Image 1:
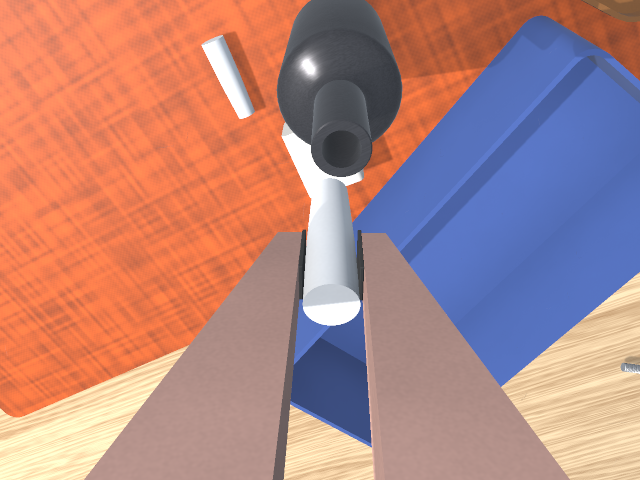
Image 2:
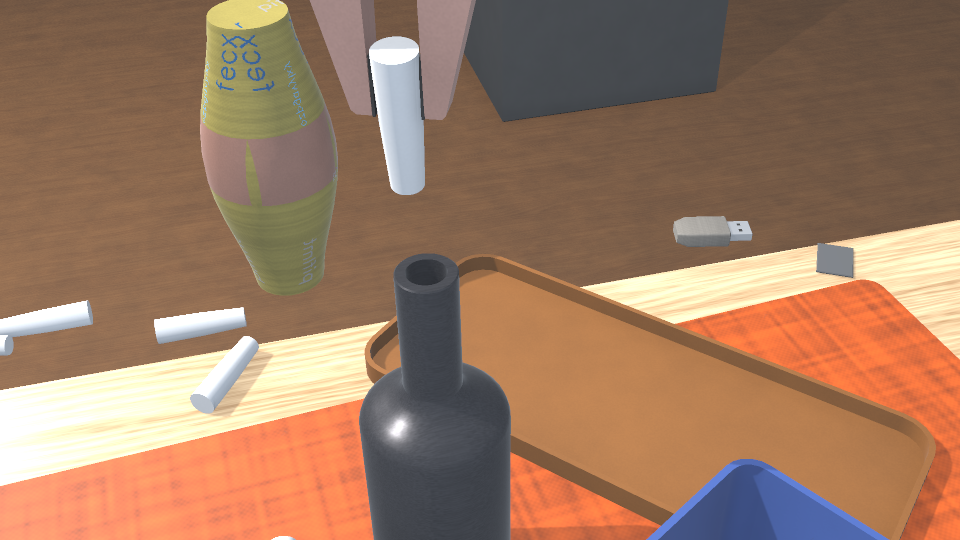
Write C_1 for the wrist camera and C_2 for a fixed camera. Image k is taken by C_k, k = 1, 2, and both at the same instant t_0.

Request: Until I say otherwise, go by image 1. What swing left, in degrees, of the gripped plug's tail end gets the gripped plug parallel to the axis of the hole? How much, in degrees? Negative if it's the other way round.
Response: 0
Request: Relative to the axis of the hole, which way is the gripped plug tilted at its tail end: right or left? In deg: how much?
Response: 0 deg
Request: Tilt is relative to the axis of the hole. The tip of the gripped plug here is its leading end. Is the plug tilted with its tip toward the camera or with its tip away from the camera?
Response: It's tilted 8° with its tip toward the camera.
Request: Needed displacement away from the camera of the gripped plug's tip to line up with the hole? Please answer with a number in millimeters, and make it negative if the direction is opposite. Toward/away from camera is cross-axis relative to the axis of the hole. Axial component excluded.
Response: -0.2
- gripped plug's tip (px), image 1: (329,193)
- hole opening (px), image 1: (341,149)
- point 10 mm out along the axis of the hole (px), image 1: (342,162)
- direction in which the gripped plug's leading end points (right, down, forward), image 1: [0.01, -0.62, 0.79]
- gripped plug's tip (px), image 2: (407,183)
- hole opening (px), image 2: (426,272)
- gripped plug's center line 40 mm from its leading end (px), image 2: (394,54)
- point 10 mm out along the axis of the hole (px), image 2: (424,243)
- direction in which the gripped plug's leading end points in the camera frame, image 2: [0.03, 0.70, 0.71]
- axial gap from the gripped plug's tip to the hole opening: 29.3 mm
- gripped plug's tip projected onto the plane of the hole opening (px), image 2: (414,271)
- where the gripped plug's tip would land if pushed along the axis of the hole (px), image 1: (330,150)
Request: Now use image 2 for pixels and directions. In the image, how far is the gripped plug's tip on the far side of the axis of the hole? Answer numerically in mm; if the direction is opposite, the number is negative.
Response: 0.6
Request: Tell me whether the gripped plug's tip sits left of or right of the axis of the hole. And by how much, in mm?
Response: left, 3.4 mm
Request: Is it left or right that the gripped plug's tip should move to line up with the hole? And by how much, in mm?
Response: right, 3.4 mm
